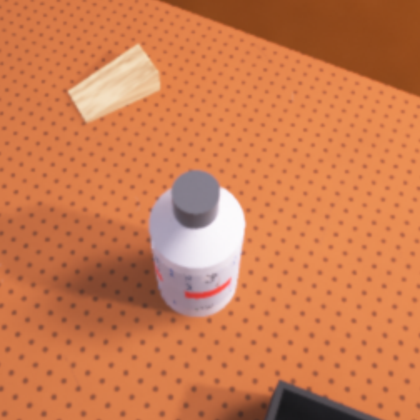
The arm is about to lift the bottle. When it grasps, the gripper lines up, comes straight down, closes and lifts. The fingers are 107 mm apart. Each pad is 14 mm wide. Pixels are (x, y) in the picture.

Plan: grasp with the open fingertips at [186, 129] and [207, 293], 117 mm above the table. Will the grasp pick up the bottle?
Yes
